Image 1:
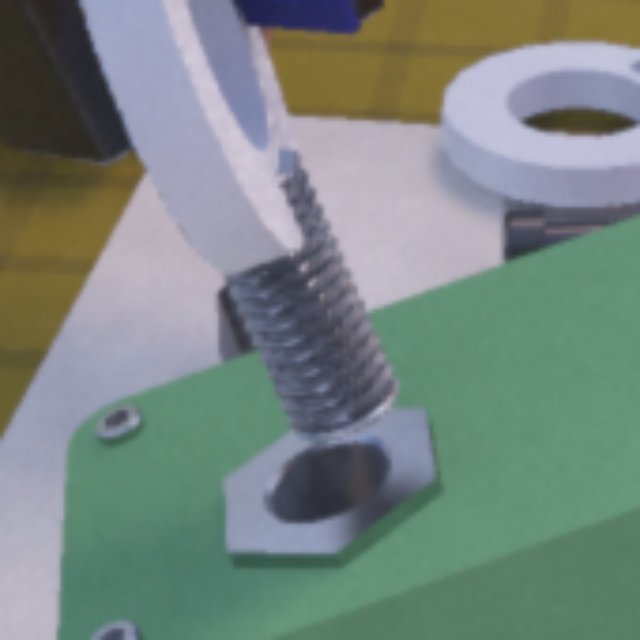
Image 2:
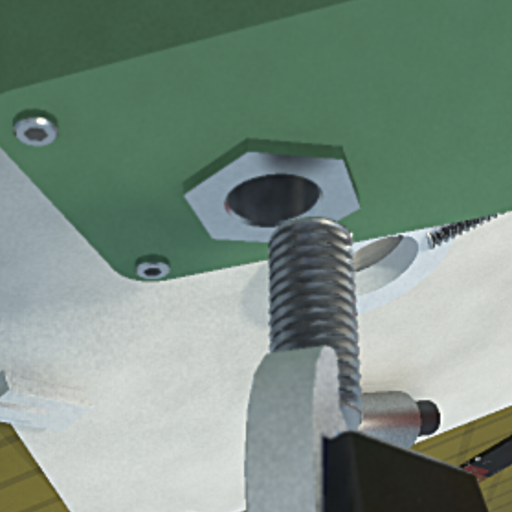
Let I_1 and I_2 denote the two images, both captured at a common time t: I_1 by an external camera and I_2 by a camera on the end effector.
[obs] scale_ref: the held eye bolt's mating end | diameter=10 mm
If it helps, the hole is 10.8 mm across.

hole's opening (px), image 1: (328, 478)
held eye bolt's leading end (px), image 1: (347, 411)
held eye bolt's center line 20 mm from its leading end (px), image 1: (258, 210)
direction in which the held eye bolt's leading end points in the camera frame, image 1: [0.33, 0.89, 0.31]
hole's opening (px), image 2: (273, 201)
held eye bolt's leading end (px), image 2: (310, 240)
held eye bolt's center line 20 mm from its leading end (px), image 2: (315, 396)
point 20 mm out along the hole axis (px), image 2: (286, 359)
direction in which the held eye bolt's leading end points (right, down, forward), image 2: [0.00, -0.92, 0.40]
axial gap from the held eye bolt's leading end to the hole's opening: 5.9 mm
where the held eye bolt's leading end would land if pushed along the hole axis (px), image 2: (306, 195)
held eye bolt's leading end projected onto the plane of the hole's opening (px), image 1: (370, 464)

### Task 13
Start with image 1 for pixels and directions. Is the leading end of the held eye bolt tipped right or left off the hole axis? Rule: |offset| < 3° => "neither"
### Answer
neither

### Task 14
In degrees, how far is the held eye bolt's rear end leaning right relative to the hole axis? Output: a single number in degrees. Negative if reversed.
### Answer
0

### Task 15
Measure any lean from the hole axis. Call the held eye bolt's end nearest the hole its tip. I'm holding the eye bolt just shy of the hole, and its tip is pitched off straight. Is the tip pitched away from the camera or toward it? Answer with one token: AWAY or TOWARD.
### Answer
TOWARD

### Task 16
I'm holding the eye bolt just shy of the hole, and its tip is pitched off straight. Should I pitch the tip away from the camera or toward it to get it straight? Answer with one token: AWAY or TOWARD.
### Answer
AWAY

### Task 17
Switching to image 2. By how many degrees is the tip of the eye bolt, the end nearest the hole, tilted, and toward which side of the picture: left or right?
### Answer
3° to the right

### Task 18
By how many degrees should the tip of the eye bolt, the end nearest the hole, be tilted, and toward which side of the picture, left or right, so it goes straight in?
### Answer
3° to the left
